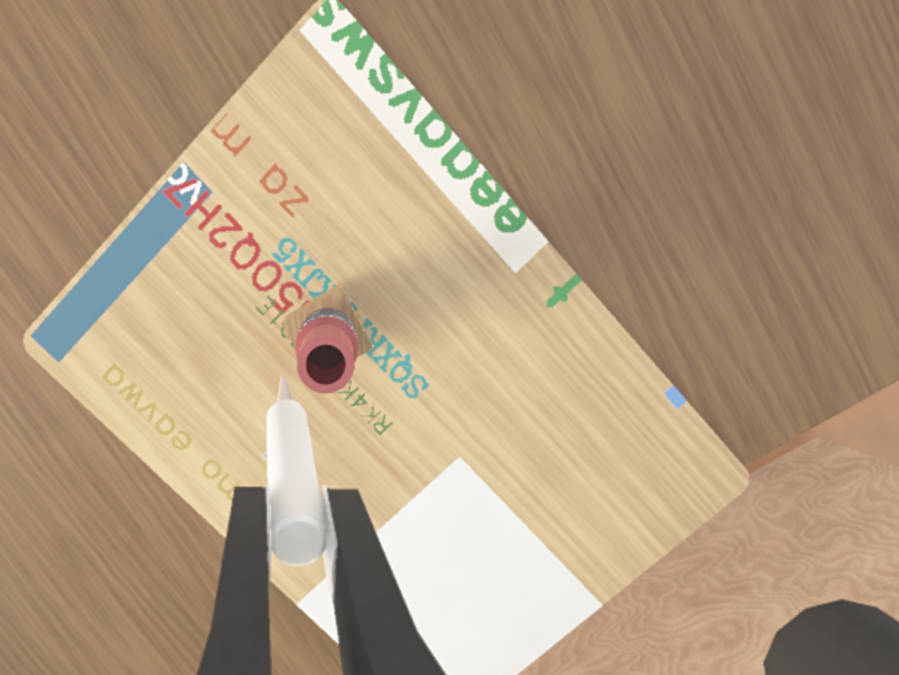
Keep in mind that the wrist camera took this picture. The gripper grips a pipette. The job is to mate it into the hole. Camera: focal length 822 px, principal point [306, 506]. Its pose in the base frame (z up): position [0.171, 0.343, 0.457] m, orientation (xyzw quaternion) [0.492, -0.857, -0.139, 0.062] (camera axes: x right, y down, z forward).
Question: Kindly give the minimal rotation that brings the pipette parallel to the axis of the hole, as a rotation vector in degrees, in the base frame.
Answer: [-1, 8, 0]
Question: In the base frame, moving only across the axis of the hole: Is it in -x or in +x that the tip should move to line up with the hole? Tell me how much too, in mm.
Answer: -x, 7 mm
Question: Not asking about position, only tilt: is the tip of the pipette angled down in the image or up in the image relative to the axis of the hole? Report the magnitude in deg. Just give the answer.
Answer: up, 6°
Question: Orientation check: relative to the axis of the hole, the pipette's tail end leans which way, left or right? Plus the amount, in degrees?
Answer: right, 5°
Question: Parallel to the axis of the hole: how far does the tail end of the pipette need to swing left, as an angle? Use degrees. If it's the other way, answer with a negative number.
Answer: 5
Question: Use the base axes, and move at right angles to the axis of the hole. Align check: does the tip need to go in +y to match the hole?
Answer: no
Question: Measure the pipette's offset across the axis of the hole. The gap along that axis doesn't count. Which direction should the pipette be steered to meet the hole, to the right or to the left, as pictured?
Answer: It should be steered to the right.
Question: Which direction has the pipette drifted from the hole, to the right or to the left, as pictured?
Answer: It has drifted to the left.
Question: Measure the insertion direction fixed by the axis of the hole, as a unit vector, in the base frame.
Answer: [0.00, 0.00, -1.00]
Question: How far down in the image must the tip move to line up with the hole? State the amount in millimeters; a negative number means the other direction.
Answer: -1
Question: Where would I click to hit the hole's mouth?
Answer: [325, 364]
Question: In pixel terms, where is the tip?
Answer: [282, 377]
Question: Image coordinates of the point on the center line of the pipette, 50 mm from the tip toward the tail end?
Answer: [287, 424]
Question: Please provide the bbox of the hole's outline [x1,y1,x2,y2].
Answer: [305, 344, 345, 384]
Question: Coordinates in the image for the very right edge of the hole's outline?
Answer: [345, 364]
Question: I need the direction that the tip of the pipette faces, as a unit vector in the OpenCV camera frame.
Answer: [-0.05, -0.40, 0.91]
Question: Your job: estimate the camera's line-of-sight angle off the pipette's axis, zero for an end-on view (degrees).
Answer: 15°
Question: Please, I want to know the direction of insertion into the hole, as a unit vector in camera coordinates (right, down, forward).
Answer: [0.03, -0.30, 0.95]
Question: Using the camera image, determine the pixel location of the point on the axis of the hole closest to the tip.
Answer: [324, 375]
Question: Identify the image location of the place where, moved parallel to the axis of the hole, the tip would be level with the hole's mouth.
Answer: [287, 366]
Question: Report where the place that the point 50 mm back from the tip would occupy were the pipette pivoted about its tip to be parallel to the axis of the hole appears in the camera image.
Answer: [272, 404]
